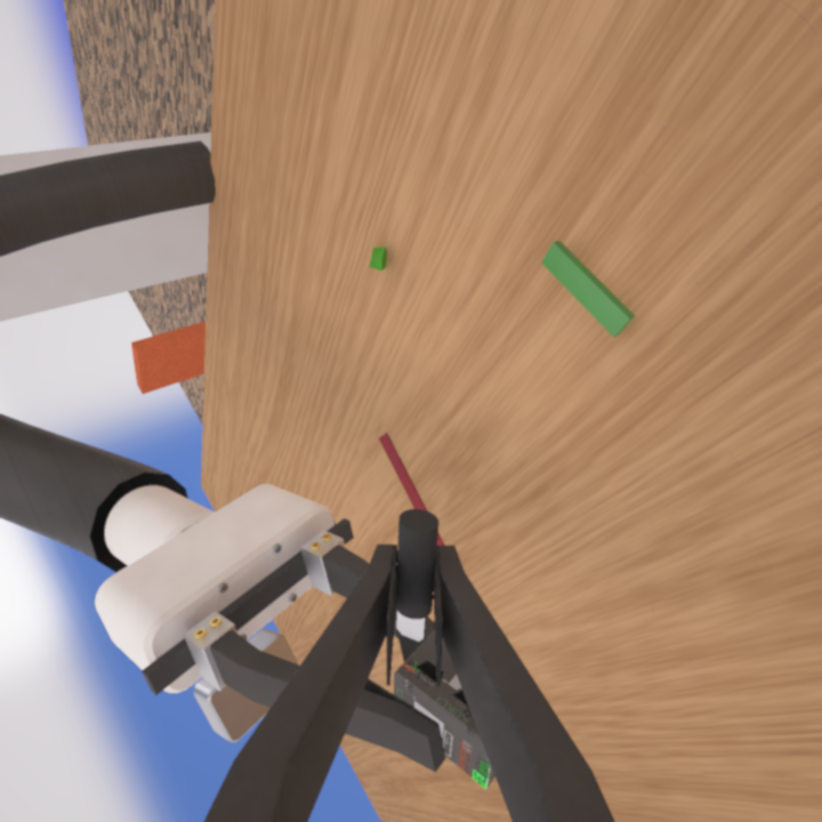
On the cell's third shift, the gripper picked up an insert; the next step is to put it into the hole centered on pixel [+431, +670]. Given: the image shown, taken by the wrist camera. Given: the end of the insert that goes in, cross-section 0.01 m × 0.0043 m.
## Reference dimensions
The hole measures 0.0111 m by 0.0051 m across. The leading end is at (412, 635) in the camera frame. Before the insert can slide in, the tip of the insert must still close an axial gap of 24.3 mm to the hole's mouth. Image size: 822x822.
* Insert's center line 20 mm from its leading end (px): (414, 591)
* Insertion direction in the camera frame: [-0.02, 0.84, 0.54]
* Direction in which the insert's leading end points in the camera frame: [-0.04, 0.89, 0.45]
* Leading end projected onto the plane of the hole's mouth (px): (411, 676)
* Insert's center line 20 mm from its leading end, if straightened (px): (413, 596)
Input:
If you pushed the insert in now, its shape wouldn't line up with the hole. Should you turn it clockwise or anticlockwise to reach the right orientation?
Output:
Turn it clockwise.
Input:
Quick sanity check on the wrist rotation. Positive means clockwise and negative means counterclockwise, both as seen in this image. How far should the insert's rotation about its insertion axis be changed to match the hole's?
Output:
13.5°
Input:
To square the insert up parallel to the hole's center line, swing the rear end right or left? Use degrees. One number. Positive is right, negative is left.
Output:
-1.1
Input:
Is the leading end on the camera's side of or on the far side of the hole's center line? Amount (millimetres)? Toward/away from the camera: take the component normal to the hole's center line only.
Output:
3 mm to the camera's side
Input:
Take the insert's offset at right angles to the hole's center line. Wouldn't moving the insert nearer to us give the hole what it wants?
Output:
No
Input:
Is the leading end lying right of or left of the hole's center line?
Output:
Left
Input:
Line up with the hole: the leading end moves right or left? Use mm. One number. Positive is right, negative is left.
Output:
8
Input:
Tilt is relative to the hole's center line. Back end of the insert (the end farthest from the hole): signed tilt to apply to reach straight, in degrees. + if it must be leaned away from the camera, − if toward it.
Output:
-6.1°
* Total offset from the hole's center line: 8 mm
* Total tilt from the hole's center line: 6.2 degrees
